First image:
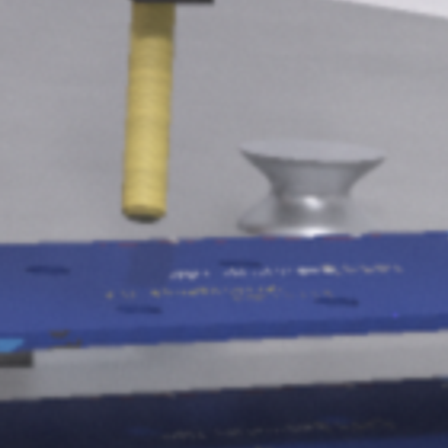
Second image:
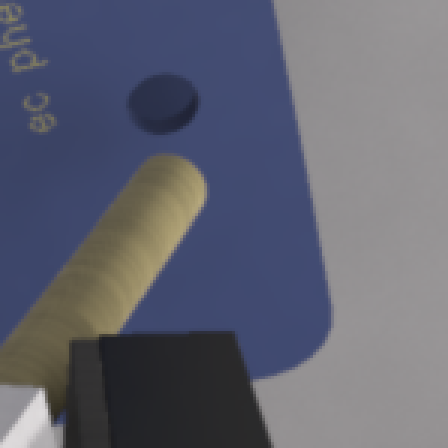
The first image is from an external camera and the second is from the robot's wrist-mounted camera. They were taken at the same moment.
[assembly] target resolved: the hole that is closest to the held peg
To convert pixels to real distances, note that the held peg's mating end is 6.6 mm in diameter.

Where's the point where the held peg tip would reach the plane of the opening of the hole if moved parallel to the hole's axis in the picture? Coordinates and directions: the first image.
(140, 308)
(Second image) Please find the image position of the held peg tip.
(174, 182)
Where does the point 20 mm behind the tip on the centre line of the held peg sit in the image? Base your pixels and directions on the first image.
(149, 88)
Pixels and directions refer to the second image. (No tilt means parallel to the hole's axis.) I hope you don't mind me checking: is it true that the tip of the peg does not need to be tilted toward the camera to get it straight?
No
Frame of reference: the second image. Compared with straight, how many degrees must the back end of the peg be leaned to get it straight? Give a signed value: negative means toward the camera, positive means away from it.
+12.8°
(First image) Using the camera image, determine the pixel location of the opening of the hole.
(138, 309)
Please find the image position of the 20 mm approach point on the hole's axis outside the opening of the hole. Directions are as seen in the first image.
(142, 173)
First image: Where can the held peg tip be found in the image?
(143, 218)
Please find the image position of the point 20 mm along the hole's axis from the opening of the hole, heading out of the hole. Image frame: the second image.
(191, 231)
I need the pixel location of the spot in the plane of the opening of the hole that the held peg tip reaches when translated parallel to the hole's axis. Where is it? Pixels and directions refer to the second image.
(156, 101)
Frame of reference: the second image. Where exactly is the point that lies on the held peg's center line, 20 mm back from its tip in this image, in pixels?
(92, 296)
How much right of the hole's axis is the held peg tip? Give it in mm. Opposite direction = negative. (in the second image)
-0.5
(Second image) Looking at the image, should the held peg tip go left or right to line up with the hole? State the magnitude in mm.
0.5 mm right
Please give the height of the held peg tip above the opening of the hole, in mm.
13.4
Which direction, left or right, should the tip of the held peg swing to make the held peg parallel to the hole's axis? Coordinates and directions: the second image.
left
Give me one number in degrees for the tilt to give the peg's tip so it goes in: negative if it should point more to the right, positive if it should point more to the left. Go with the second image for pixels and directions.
+24.4°
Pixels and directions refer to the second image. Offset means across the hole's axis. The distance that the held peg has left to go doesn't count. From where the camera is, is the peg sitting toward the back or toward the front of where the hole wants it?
front
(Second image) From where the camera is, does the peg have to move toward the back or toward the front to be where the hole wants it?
back
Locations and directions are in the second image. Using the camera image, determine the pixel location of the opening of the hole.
(163, 104)
